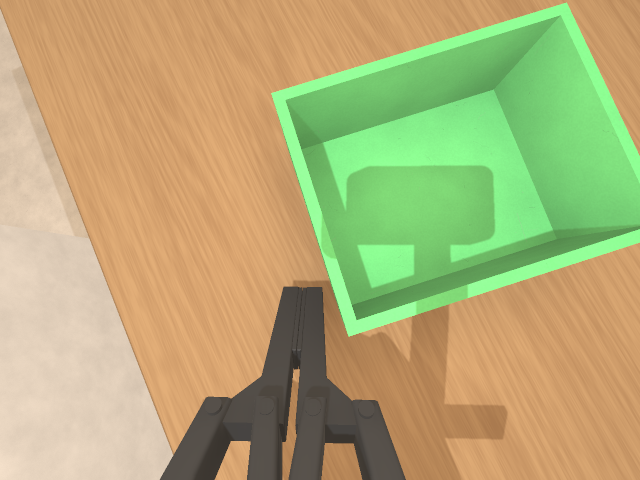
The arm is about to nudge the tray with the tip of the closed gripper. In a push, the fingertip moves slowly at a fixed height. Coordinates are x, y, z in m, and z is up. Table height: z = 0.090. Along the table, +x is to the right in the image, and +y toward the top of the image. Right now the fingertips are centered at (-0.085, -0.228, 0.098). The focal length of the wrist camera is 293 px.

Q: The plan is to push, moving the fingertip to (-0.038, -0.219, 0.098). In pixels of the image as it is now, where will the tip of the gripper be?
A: (408, 276)

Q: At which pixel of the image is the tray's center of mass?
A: (434, 184)

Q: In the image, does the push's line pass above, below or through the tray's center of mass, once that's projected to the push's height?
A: Below it

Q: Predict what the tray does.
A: It slides, and turns counterclockwise by about 20° (seen from above).
